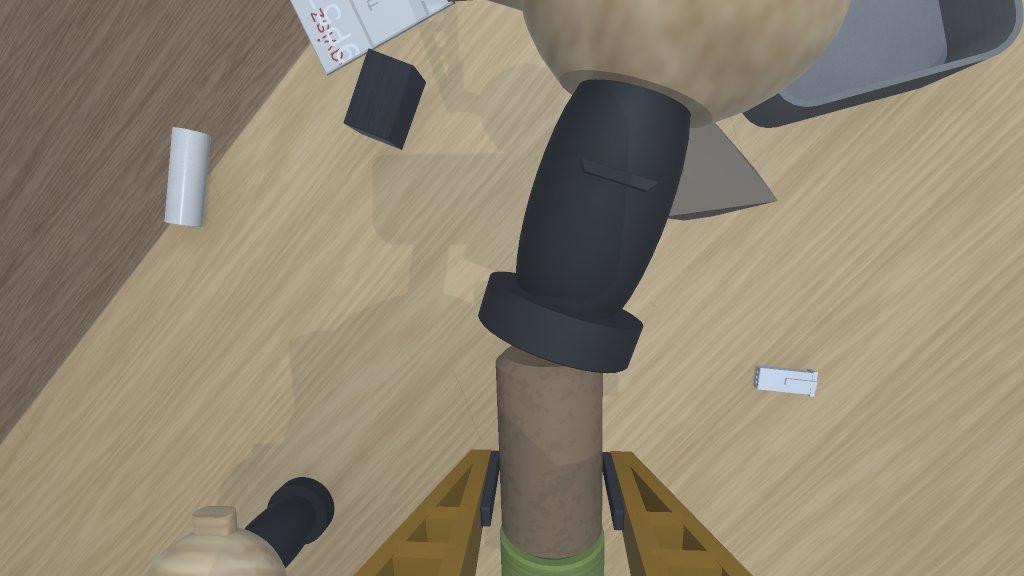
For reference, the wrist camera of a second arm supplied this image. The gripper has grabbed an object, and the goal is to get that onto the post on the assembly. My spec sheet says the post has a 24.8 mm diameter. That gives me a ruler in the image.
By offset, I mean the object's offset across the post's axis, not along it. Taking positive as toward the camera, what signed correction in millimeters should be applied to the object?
-6.9 mm
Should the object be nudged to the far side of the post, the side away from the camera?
Yes
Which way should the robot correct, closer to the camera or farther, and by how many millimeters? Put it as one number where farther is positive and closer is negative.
+6.9 mm
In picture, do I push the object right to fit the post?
No
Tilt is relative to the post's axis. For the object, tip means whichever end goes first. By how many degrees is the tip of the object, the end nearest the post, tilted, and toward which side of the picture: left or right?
19° to the left
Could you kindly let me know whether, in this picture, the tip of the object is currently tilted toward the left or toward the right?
The tip is tilted toward the left.
